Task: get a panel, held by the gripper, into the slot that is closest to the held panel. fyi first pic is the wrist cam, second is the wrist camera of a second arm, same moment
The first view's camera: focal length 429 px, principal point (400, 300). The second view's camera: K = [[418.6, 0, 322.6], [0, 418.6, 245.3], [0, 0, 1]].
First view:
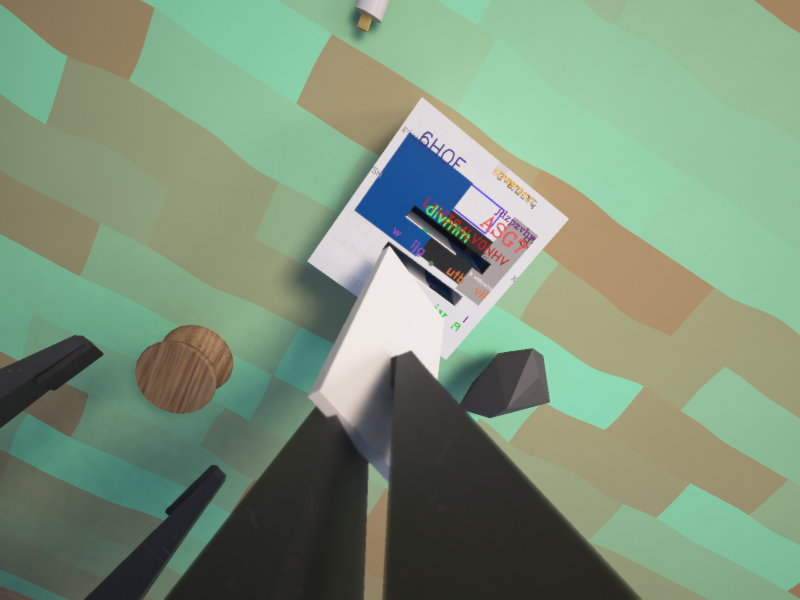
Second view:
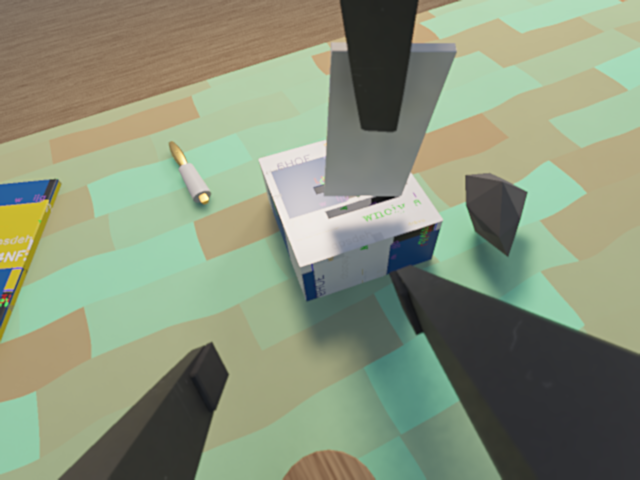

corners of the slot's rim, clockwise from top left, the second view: (324, 211), (395, 189), (400, 196), (328, 219)
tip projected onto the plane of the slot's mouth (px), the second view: (362, 209)
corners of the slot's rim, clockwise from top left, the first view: (388, 241), (462, 297), (454, 306), (380, 251)
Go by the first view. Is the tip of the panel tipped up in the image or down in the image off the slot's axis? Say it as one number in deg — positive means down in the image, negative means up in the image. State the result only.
-10
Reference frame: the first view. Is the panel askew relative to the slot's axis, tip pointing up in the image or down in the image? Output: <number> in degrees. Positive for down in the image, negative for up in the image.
-10
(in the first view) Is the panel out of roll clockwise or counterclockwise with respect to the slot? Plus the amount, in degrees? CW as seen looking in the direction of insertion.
clockwise, 18 degrees
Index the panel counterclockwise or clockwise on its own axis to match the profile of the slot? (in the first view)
counterclockwise
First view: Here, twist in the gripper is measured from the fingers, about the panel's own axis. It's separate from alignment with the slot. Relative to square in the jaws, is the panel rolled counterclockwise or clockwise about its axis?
counterclockwise
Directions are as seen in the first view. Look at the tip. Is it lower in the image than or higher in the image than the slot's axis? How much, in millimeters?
lower, 1.5 mm
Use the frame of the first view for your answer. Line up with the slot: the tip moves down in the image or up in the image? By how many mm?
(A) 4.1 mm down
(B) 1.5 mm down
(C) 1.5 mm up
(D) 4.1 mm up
C
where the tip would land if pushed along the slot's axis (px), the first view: (413, 278)
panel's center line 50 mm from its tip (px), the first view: (391, 366)
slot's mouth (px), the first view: (422, 274)
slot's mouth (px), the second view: (362, 204)
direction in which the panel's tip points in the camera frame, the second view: [-0.03, 0.41, 0.91]
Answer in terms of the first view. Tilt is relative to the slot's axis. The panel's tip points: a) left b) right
b
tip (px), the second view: (362, 192)
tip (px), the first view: (414, 286)
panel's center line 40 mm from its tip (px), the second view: (374, 137)
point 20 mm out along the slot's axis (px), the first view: (423, 288)
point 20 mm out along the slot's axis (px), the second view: (363, 174)
